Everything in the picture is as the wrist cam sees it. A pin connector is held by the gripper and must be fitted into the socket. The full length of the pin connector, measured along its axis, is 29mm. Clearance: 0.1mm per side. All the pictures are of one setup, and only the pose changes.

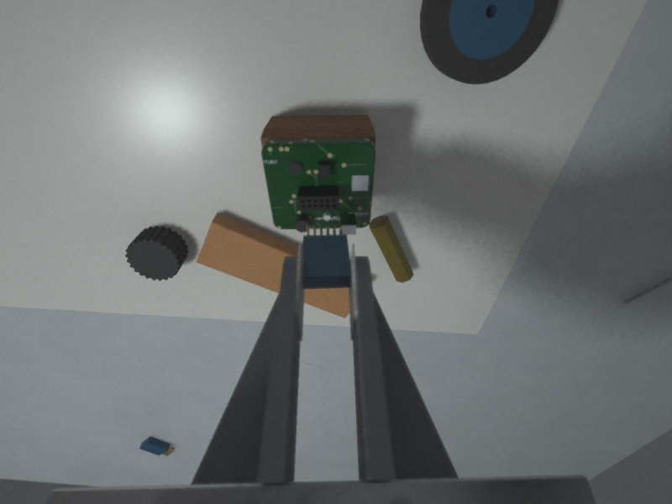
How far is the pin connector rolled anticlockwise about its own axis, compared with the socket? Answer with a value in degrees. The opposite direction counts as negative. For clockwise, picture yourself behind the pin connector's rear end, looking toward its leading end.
-2
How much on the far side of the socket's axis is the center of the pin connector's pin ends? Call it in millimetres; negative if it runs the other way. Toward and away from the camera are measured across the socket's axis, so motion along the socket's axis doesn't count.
+3.4
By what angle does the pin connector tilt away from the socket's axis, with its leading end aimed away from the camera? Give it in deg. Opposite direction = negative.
0

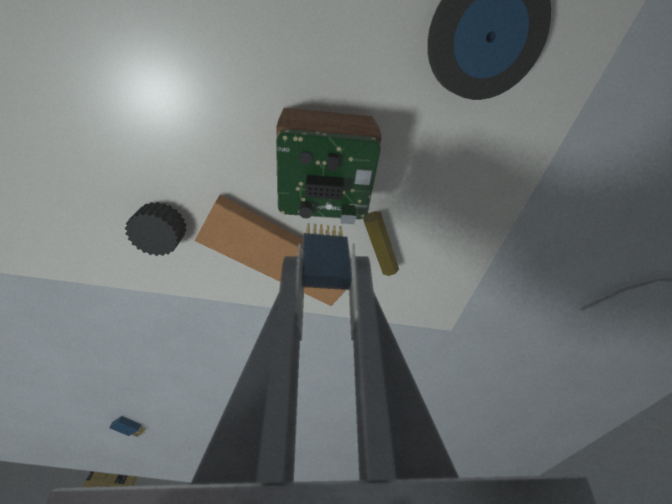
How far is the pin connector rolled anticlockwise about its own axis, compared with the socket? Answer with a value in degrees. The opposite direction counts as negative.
-4
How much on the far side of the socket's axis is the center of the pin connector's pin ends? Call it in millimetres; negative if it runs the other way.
+0.1
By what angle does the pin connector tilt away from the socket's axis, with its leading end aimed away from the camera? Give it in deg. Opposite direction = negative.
-1

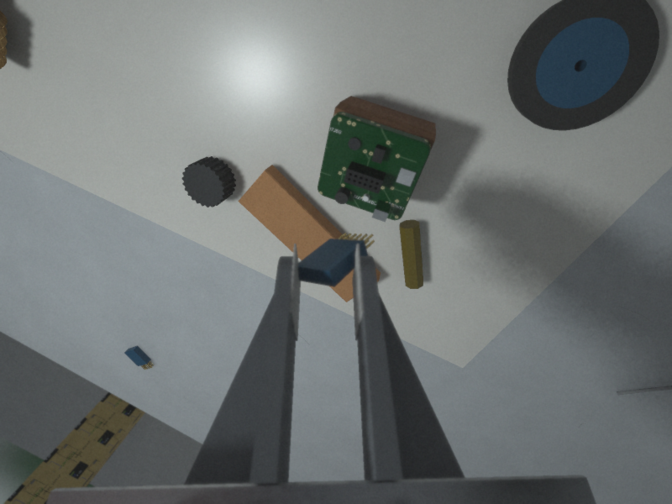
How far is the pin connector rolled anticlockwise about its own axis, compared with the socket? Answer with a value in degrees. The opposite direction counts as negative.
+33
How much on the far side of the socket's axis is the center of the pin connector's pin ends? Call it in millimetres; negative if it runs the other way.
+5.0

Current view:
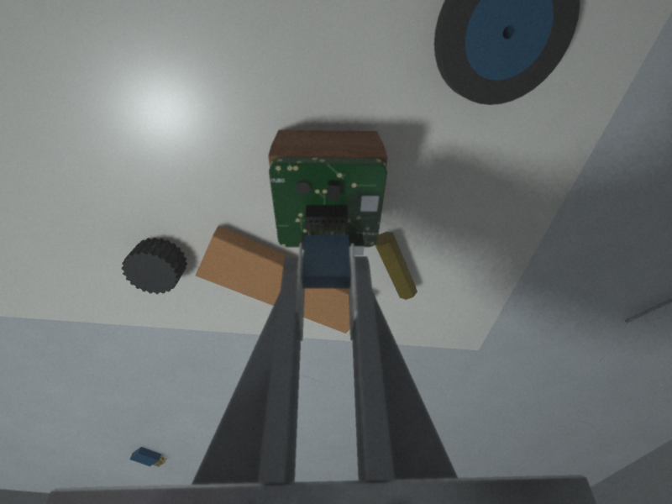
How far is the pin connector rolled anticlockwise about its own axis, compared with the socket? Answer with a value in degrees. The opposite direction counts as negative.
0
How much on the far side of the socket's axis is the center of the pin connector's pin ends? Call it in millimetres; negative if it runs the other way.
0.0
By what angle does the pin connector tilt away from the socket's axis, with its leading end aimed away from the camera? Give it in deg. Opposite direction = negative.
0

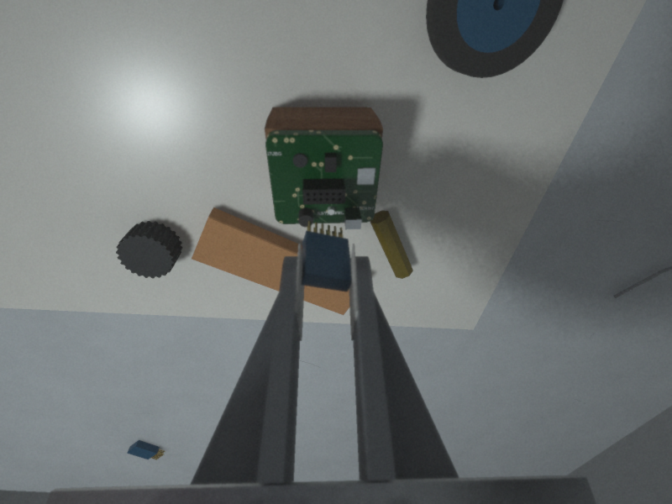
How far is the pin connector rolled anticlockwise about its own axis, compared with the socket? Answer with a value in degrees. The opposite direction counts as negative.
-16
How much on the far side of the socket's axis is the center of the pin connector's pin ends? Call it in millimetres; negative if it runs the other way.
+6.9
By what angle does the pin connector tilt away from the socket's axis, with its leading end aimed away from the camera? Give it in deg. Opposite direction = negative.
-1

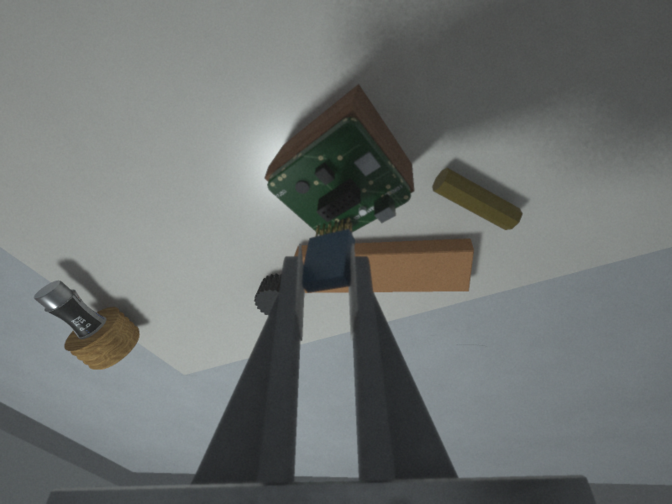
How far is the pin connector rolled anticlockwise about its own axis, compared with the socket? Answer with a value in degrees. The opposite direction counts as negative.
-15
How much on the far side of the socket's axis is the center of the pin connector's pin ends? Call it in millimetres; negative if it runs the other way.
+4.2
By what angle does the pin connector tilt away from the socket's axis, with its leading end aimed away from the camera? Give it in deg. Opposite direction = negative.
-4

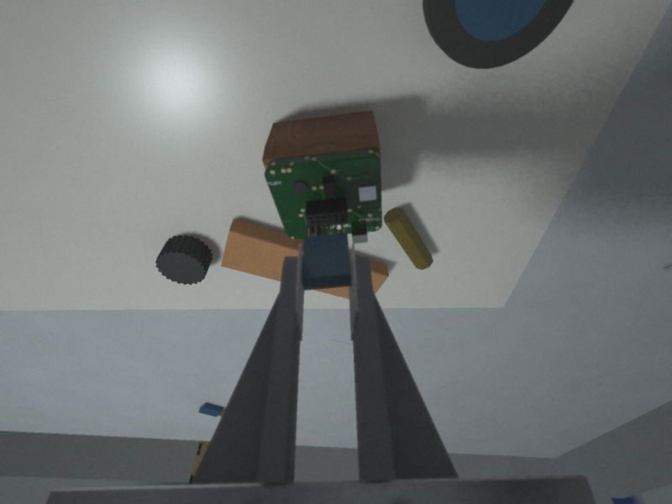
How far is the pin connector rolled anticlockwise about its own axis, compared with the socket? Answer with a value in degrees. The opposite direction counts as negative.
-1
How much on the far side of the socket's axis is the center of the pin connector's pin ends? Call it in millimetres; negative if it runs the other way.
-2.0
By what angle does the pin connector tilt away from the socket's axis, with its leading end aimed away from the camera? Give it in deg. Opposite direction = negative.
+9

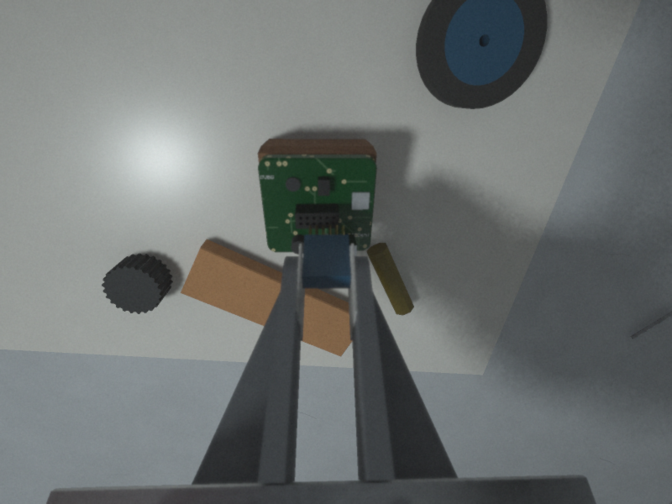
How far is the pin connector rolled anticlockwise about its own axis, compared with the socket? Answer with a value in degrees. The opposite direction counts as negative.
0
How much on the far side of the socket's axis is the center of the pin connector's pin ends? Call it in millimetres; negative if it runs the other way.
+3.1
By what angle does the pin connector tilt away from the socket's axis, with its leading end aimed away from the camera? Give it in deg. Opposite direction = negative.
-9
